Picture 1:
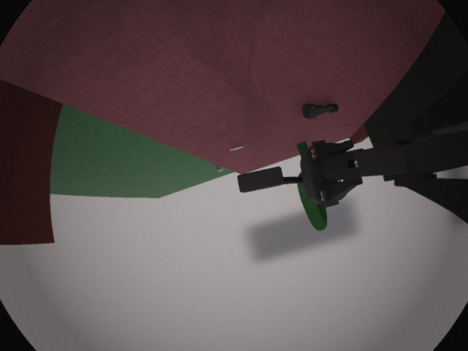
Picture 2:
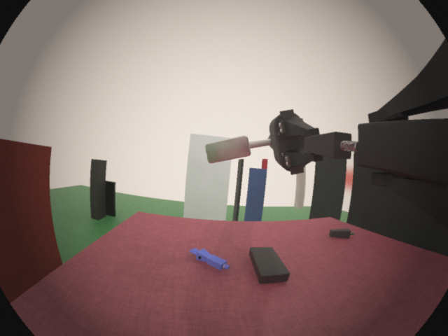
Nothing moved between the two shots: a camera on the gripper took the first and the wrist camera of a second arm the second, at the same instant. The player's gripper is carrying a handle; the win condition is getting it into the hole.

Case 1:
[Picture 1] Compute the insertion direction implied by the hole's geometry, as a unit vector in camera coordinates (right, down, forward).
[0.19, 0.00, 0.98]
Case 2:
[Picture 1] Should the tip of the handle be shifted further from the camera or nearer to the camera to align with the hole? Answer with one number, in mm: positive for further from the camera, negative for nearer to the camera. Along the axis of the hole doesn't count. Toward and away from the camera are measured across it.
-1.8
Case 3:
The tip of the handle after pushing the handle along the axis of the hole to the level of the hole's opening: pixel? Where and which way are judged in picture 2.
(366, 147)
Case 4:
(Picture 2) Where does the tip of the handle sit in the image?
(358, 146)
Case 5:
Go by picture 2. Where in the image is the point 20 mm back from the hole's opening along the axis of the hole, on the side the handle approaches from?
(346, 146)
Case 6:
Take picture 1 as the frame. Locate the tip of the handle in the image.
(357, 163)
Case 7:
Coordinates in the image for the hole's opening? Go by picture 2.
(365, 147)
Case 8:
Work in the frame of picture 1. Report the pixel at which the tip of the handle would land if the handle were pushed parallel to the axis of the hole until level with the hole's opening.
(353, 163)
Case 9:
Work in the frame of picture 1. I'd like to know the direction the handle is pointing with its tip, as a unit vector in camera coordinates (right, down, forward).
[0.19, 0.00, 0.98]
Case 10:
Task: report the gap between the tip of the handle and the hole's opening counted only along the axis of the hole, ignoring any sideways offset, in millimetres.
8.6 mm
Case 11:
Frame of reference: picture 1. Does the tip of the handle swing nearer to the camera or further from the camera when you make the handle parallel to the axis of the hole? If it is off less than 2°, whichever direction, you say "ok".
ok
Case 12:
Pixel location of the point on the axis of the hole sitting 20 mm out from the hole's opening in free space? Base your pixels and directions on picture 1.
(361, 162)
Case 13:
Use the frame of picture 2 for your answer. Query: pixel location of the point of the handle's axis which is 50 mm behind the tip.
(321, 144)
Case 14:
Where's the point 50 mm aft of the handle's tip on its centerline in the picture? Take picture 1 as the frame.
(390, 159)
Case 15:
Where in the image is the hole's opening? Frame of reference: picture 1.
(351, 163)
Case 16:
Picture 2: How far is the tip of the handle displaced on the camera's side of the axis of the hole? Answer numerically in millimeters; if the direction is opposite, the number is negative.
-1.8
